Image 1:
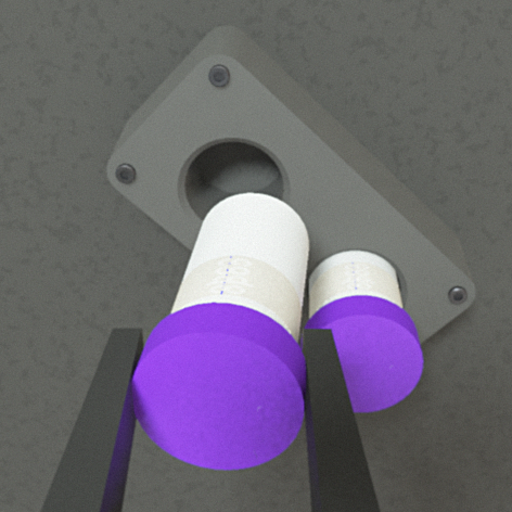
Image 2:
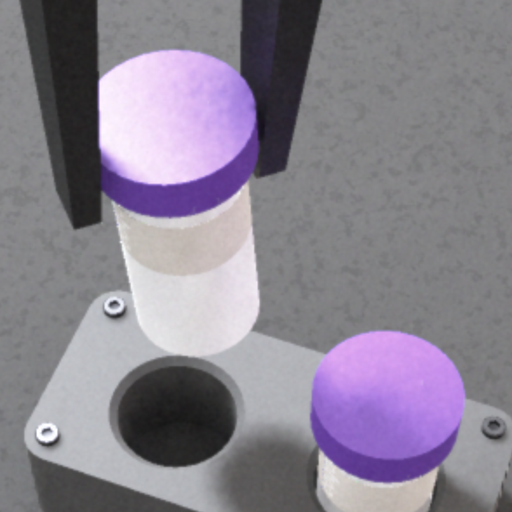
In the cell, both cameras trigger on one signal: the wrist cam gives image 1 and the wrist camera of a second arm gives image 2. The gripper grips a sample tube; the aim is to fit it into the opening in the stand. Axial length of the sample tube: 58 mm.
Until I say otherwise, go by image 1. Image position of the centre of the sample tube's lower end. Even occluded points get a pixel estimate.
(254, 241)
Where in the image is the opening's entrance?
(233, 190)
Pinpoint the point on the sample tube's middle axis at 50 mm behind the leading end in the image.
(223, 375)
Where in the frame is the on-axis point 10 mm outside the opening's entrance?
(231, 207)
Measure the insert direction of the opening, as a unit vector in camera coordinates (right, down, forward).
[0.04, -0.51, 0.86]
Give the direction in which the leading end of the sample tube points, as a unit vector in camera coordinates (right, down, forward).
[0.11, -0.51, 0.85]
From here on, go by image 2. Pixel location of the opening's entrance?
(176, 411)
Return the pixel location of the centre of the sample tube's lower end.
(198, 307)
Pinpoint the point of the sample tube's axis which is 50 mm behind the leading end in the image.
(173, 145)
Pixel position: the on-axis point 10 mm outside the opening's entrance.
(175, 386)
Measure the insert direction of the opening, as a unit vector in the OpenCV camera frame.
[-0.01, 0.53, 0.85]
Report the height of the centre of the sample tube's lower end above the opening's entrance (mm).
31.6 mm
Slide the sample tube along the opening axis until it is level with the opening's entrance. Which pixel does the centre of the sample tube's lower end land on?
(201, 392)
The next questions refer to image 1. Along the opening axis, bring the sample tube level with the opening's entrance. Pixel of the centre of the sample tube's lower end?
(259, 182)
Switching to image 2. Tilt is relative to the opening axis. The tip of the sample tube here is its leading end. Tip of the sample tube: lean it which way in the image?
Left
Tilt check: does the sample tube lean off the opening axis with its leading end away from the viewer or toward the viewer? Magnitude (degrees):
away, 1°
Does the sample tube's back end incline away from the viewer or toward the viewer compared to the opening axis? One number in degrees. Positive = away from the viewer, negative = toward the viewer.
-1
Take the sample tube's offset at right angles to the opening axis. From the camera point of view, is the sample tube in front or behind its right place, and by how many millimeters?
Behind, 4.5 mm
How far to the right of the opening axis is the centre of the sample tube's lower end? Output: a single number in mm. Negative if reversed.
5.5
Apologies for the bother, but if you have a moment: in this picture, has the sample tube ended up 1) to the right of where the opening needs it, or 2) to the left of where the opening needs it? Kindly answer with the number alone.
1
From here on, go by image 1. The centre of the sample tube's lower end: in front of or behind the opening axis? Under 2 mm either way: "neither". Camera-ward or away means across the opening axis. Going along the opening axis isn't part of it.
in front
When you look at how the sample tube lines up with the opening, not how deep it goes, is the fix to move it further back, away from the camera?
Yes
